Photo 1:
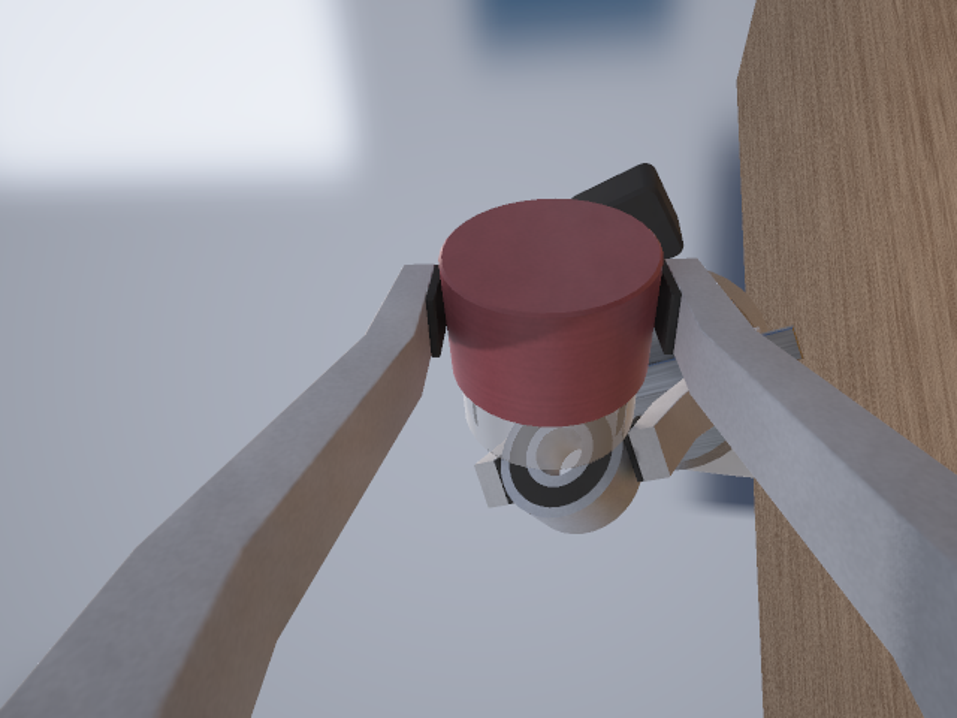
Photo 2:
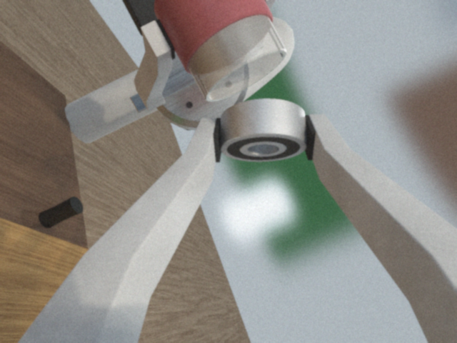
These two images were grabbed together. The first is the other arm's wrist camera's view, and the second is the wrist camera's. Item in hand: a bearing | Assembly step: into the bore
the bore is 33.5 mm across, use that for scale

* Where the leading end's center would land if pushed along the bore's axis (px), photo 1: [559, 399]
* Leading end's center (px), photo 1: [558, 451]
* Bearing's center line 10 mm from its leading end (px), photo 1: [576, 466]
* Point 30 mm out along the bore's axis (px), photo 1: [547, 488]
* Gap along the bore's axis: 17.9 mm
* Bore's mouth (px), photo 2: [245, 78]
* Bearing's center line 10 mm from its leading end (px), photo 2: [262, 142]
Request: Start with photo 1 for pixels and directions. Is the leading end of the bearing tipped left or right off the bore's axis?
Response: Left
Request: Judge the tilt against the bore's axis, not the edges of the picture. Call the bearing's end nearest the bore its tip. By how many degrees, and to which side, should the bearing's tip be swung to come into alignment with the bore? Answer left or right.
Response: 28.0 degrees, right
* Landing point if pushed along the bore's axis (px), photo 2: [240, 79]
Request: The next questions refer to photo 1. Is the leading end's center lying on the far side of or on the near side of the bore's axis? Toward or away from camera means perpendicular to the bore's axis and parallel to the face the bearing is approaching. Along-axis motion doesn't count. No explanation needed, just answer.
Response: Far side
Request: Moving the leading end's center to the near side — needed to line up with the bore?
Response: Yes
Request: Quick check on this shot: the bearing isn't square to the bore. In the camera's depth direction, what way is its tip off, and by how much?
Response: Toward the camera, 15.7°
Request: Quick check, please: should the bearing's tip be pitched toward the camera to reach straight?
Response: No
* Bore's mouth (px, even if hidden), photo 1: [548, 405]
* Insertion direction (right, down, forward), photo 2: [-0.47, -0.88, -0.01]
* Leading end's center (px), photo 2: [262, 119]
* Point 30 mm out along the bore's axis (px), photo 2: [280, 143]
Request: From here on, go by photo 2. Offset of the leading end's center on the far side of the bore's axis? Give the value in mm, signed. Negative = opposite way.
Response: -2.5
